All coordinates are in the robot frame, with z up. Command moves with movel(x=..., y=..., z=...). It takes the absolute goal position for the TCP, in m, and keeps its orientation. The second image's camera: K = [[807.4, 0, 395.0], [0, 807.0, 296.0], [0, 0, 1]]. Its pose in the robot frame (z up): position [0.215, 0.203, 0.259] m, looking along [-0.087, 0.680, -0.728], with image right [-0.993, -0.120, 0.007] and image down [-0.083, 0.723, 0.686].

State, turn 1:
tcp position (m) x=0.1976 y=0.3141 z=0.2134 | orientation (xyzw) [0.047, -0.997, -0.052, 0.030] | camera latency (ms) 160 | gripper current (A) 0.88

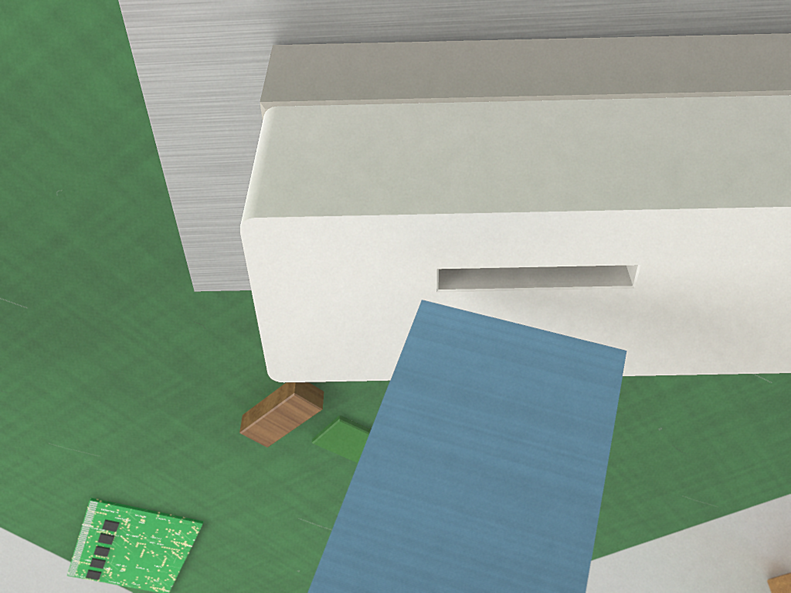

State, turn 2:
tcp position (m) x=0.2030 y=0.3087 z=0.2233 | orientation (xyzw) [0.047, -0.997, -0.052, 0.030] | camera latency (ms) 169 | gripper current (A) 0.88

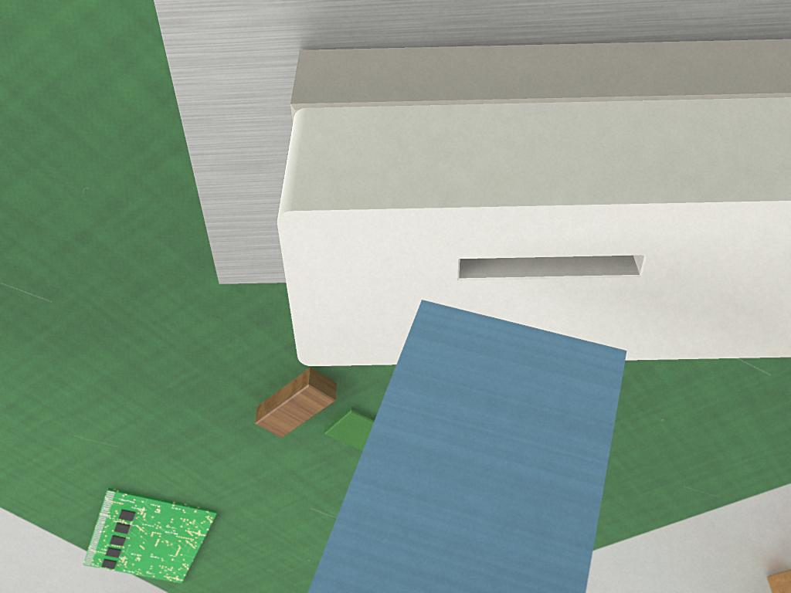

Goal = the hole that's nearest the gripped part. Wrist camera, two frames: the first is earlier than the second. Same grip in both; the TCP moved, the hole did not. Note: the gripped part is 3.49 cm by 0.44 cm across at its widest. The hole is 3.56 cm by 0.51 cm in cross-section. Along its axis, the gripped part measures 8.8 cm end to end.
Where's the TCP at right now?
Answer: x=0.2030 y=0.3087 z=0.2233
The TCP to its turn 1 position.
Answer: movel(x=0.1976, y=0.3141, z=0.2134)
